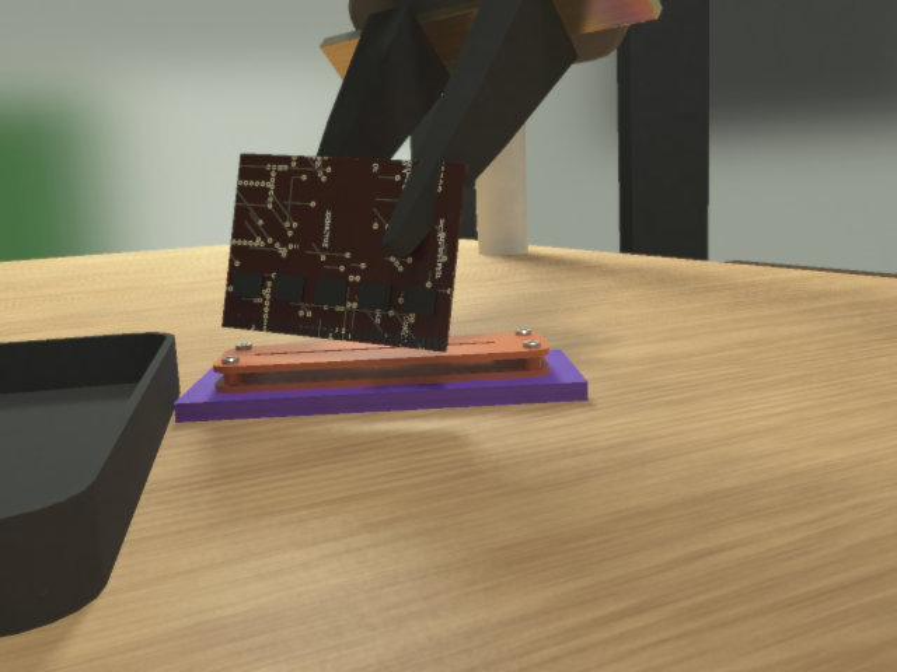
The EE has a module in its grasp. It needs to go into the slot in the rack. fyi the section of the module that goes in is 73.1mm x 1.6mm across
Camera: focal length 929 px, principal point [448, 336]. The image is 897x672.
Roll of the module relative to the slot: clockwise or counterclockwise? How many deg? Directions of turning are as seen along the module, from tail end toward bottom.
Clockwise, 21 degrees
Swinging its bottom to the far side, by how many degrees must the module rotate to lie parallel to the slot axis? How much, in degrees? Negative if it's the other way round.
9
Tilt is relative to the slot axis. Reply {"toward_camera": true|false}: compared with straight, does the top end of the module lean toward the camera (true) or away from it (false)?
{"toward_camera": false}
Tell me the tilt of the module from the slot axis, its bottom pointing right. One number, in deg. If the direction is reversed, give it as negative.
-10
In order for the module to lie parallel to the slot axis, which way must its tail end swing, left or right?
Left
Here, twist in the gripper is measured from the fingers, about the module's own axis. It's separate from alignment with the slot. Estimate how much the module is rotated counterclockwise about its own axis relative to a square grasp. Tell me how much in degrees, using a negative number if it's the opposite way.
19
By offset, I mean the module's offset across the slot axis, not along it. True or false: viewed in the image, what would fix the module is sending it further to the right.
True
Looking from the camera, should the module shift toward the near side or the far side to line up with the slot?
Far side
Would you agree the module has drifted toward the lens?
Yes
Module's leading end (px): [329, 339]
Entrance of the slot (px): [375, 348]
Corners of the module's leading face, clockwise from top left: [225, 327], [228, 327], [442, 351], [440, 351]
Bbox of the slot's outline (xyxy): [256, 341, 493, 355]
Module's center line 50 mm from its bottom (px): [347, 171]
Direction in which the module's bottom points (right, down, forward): [-0.11, 0.99, 0.00]
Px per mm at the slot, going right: 3.2
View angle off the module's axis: 89 degrees
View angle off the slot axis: 80 degrees
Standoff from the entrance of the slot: 6 mm
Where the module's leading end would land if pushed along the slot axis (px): [331, 358]
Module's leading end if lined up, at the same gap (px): [374, 330]
